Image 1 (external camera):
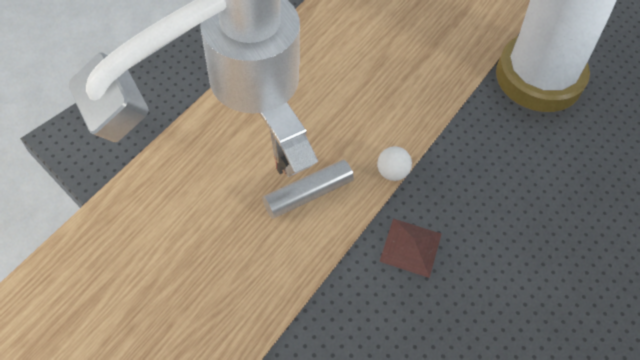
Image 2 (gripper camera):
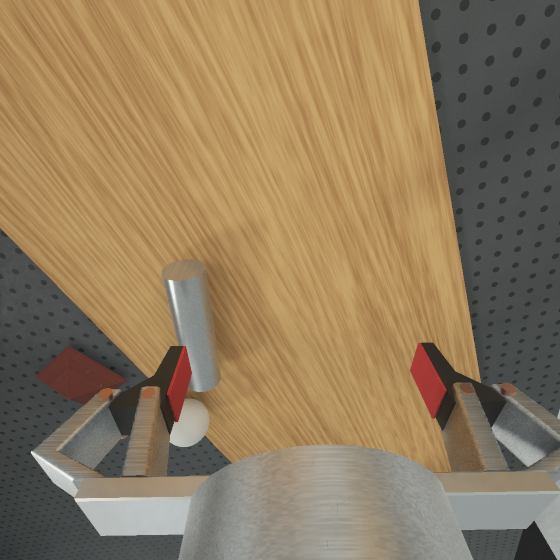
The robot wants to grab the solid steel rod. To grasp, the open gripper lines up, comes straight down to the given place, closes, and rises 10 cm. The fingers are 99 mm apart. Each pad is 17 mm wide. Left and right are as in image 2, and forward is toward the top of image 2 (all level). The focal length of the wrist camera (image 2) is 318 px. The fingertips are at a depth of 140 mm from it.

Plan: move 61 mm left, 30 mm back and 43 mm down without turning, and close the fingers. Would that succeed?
Yes
